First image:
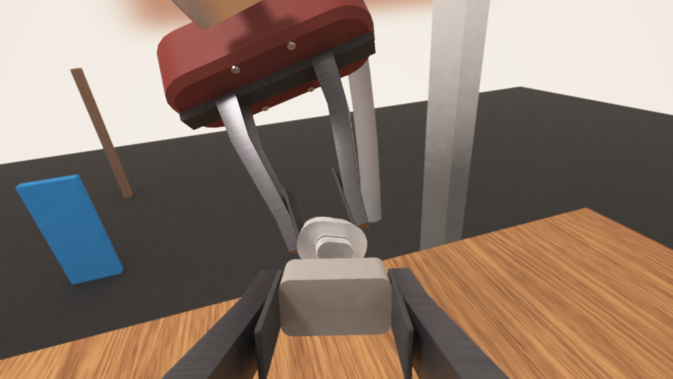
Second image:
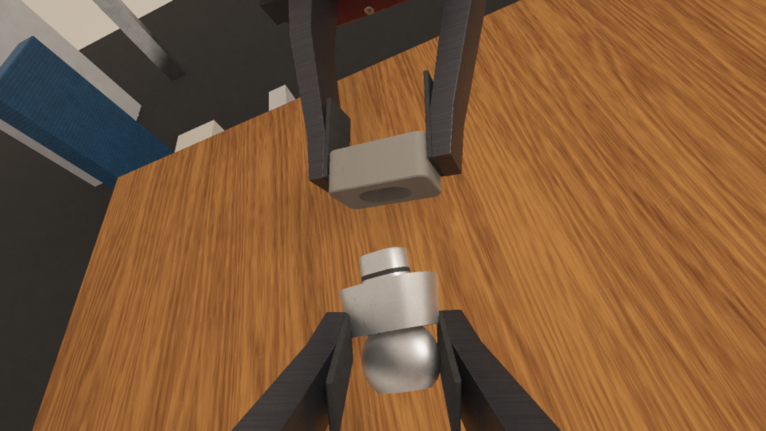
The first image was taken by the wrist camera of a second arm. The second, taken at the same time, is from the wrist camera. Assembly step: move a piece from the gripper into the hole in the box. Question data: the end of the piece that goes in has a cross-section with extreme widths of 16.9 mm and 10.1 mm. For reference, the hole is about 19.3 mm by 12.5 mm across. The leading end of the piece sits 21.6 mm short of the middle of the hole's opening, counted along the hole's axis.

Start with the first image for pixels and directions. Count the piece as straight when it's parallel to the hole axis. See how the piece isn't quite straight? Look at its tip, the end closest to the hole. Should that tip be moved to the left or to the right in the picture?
Left
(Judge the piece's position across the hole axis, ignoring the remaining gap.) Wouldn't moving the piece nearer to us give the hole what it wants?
No
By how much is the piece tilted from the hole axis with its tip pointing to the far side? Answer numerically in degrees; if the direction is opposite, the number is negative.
-2.7
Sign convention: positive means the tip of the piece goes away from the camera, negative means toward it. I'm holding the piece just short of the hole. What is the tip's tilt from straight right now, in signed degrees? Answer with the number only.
-2.7
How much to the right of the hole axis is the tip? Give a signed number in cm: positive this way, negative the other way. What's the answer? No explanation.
0.02
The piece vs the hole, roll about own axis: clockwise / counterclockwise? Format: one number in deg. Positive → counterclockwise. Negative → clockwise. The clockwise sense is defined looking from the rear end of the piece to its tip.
9.6
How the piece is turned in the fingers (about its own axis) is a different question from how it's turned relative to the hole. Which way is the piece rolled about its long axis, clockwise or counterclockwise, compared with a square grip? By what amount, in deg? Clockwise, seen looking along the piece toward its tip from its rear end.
30.3° counterclockwise
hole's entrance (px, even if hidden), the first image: x=335, y=284
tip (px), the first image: x=335, y=252
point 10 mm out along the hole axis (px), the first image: x=335, y=272
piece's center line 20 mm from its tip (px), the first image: x=329, y=238
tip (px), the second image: x=382, y=253
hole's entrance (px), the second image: x=385, y=195
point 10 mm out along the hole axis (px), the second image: x=386, y=222
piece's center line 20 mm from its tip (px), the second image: x=392, y=315
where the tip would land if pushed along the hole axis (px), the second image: x=381, y=192
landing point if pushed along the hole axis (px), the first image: x=335, y=276
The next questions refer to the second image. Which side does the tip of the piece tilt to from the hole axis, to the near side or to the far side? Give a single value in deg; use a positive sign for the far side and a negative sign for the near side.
0.6
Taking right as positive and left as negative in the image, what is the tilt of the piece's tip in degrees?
-8.2°
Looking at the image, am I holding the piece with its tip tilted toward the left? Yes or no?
Yes
